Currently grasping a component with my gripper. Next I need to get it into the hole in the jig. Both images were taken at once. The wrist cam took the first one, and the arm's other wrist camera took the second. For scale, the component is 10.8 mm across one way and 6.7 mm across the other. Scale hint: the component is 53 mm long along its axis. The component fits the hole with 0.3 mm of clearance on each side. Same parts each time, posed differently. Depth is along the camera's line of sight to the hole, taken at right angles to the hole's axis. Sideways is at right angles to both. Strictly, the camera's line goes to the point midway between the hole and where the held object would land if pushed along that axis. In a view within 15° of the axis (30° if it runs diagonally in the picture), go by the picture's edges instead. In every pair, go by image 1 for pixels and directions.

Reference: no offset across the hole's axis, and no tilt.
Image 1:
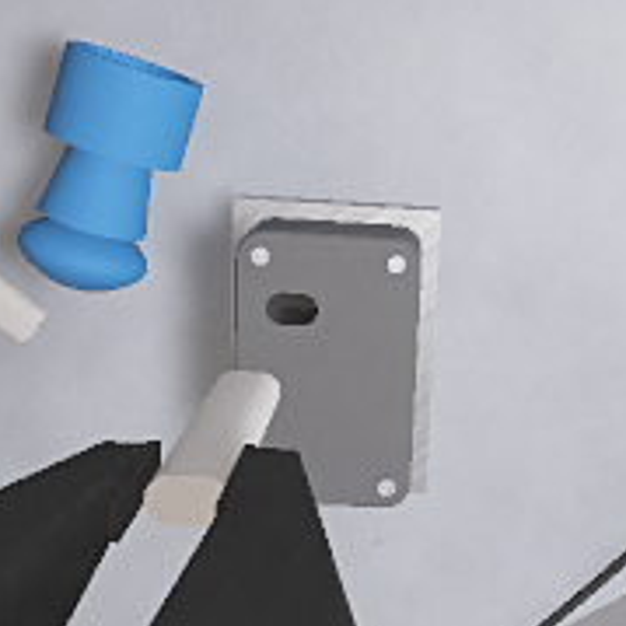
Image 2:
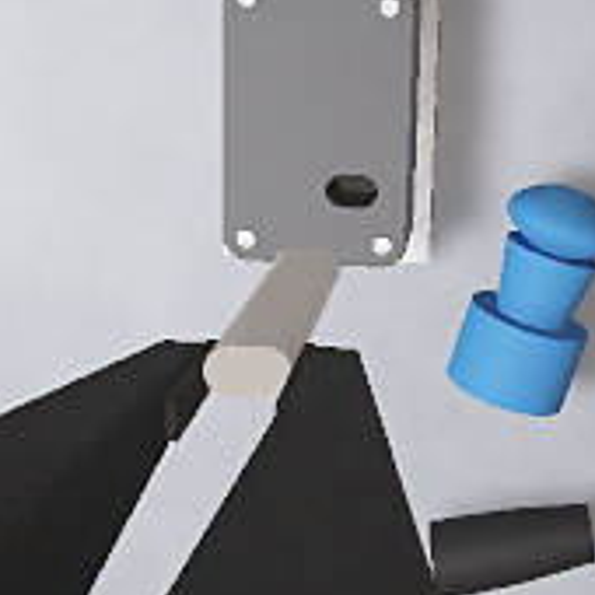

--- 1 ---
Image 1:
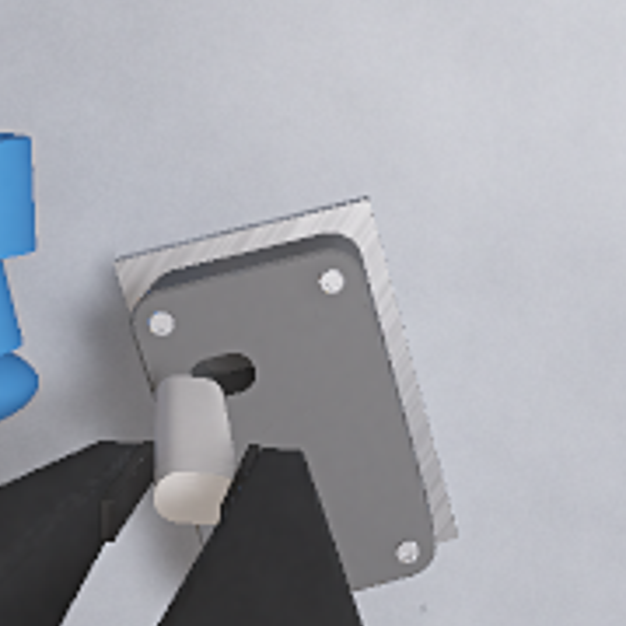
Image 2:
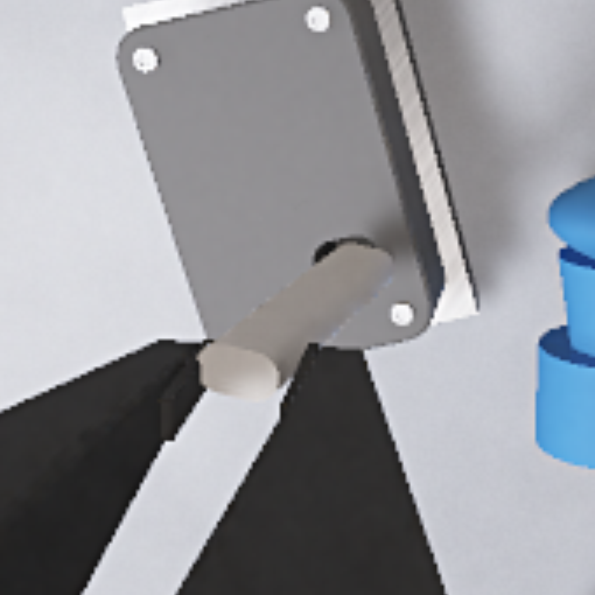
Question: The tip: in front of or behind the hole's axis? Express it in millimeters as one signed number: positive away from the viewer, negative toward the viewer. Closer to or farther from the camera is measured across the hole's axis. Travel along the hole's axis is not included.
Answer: 2.9
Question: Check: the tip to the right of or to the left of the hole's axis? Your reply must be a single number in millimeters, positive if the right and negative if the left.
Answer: -3.6
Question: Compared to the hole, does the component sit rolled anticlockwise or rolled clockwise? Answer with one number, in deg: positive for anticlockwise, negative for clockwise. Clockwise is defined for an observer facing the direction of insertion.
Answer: -24
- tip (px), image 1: (189, 396)
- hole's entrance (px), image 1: (222, 376)
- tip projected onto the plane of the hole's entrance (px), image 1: (196, 383)
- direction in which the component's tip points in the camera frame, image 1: [-0.29, -0.23, 0.93]
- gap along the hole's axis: 8.9 mm

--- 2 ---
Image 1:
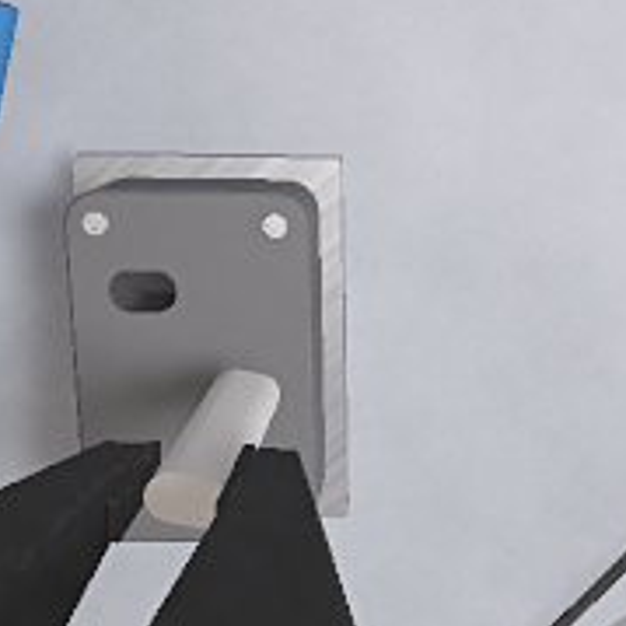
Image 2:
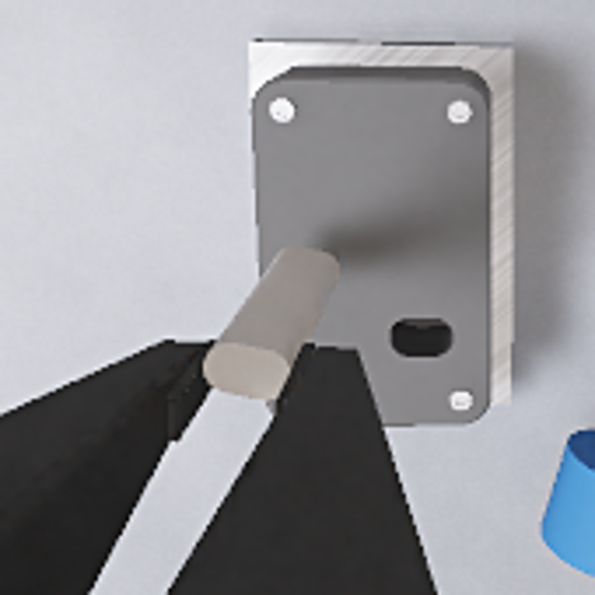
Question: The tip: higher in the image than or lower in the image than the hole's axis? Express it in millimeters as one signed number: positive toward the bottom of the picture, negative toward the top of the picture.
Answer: 15.5
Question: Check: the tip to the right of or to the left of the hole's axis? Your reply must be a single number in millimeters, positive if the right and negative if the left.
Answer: 17.7
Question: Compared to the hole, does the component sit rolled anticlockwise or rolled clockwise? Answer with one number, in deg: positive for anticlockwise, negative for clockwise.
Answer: -13
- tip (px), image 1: (247, 391)
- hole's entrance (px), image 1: (143, 291)
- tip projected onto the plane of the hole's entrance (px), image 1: (254, 377)
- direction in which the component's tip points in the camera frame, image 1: [-0.09, -0.25, 0.96]
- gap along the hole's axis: 9.1 mm

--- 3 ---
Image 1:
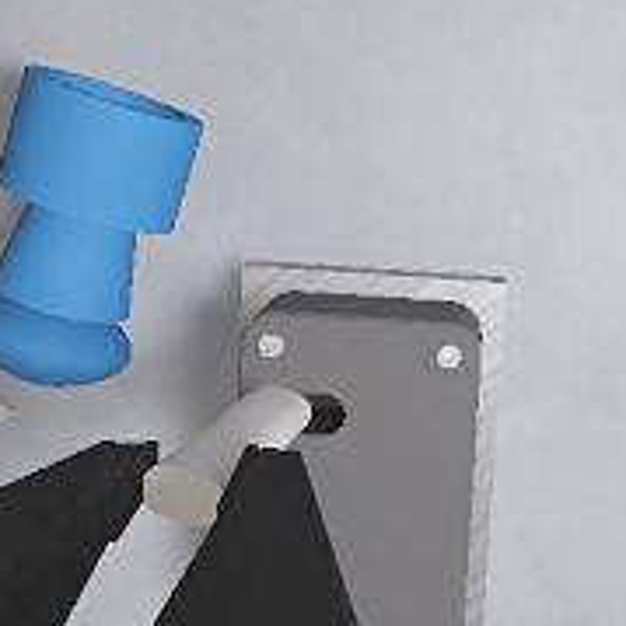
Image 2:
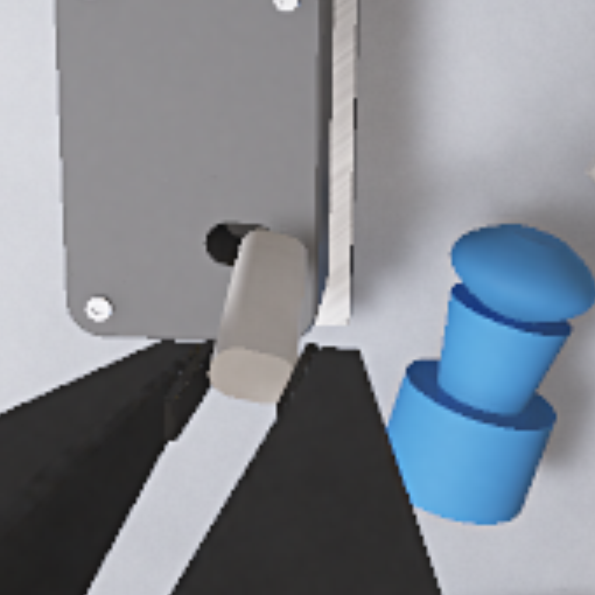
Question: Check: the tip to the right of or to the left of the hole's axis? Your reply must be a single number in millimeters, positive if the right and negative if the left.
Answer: -5.1
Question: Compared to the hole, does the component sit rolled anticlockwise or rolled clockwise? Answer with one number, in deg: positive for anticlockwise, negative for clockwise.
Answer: -14
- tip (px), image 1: (279, 407)
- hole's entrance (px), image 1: (311, 414)
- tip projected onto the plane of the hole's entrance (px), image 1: (280, 407)
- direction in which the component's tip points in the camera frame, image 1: [0.02, -0.18, 0.98]
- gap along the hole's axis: 0.6 mm
